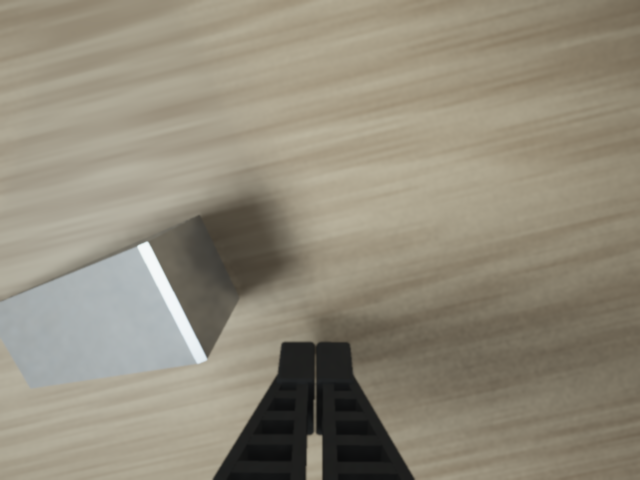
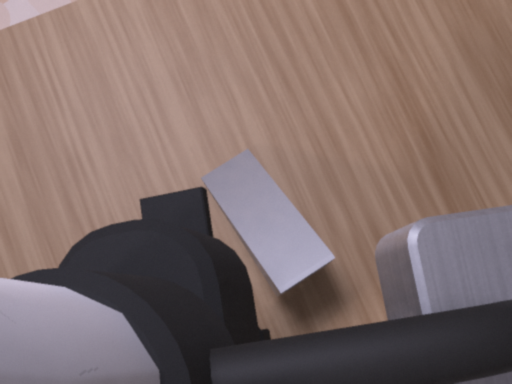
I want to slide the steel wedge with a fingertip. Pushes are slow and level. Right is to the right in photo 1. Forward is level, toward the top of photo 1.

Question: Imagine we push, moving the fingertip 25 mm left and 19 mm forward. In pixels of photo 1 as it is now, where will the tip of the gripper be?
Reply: [209, 295]

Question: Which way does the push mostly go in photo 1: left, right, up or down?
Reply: left

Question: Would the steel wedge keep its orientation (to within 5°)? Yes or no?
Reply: No

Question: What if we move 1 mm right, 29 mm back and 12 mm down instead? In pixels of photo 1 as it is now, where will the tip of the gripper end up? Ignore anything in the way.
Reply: [320, 443]

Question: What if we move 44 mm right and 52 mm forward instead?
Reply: [510, 153]
